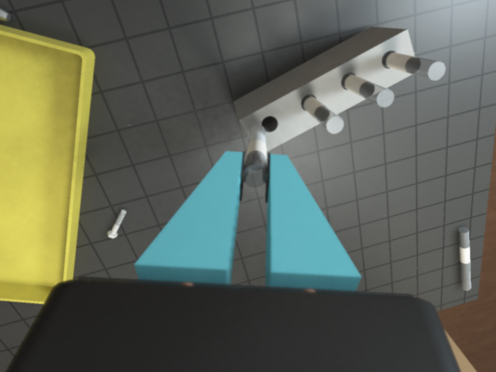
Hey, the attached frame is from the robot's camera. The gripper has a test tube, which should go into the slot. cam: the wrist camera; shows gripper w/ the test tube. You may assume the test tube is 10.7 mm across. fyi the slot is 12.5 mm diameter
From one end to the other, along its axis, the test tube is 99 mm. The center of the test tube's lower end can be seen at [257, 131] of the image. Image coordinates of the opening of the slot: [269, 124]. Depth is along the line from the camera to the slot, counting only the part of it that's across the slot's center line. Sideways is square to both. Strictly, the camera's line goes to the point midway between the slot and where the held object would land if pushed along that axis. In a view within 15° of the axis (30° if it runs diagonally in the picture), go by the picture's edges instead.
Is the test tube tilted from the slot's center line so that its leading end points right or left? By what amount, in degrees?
4.7° right

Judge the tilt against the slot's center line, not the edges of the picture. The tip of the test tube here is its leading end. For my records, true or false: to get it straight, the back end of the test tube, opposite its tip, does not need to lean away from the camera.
False

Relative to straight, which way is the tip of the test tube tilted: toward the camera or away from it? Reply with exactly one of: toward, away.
away

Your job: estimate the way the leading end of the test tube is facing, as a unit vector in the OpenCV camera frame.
[-0.01, -0.30, 0.95]

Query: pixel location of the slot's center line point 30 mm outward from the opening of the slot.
[277, 137]

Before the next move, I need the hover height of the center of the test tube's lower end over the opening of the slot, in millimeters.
6.2

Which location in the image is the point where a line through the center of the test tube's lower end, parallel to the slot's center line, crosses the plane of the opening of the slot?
[256, 129]

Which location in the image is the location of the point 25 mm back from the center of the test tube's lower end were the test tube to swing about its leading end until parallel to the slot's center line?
[263, 143]
